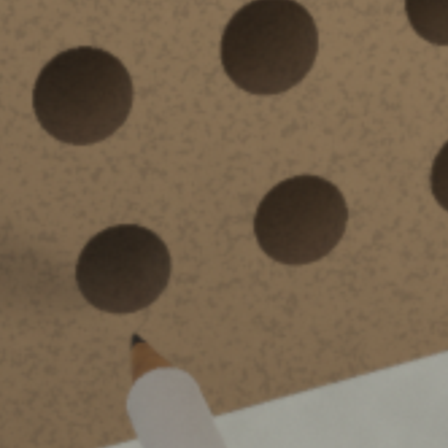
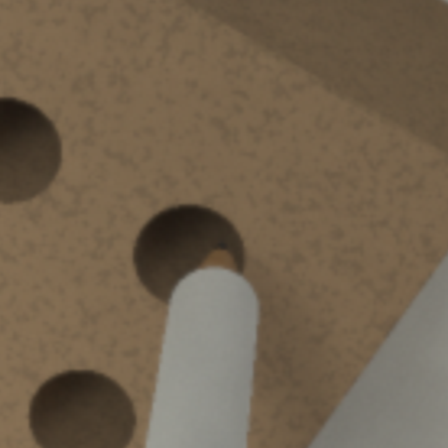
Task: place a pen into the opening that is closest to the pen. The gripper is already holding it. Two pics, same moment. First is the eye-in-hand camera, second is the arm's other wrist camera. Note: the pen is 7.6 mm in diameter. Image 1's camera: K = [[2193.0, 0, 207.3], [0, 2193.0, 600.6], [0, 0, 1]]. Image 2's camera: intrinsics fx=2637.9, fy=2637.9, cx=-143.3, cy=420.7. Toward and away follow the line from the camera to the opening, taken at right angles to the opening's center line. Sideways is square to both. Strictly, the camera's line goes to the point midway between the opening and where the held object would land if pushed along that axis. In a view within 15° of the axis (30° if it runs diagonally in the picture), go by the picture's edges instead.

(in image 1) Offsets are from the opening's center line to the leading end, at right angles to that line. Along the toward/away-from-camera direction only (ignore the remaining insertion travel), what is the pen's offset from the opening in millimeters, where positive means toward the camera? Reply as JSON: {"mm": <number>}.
{"mm": -4.6}
